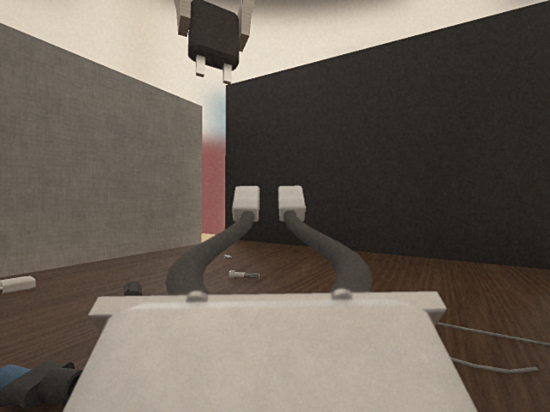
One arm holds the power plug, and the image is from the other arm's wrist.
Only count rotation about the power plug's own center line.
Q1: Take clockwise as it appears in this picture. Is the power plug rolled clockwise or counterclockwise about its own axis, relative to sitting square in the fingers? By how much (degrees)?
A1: clockwise, 3.8 degrees
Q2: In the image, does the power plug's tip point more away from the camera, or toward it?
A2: toward
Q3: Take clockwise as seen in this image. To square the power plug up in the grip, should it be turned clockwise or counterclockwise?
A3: counterclockwise
